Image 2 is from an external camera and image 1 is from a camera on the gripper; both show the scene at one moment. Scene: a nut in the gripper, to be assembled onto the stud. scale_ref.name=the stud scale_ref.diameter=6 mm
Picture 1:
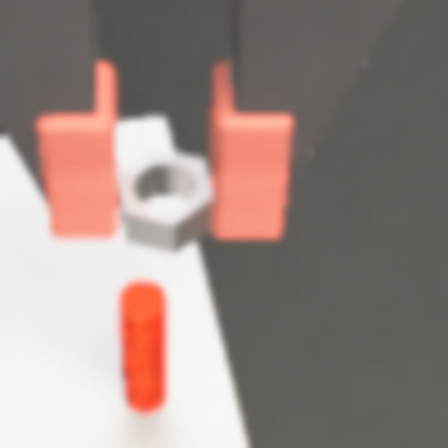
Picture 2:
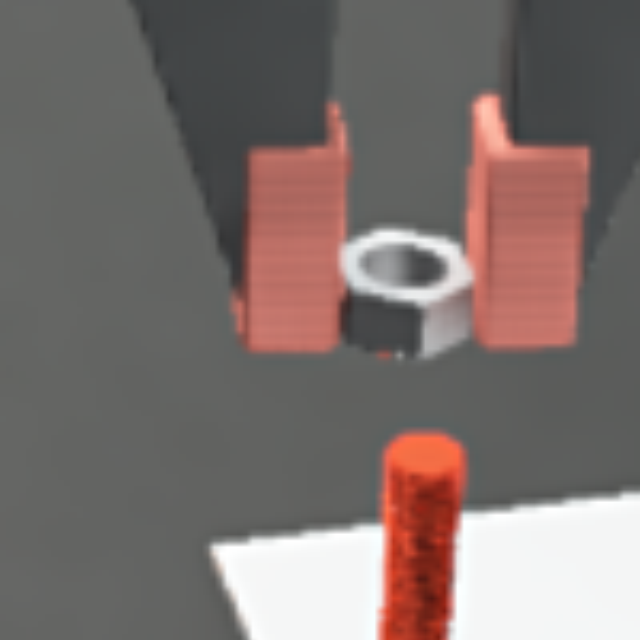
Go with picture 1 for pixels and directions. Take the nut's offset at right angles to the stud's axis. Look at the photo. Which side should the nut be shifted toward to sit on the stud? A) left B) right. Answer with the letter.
A
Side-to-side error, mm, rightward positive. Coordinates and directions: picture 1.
2.9 mm
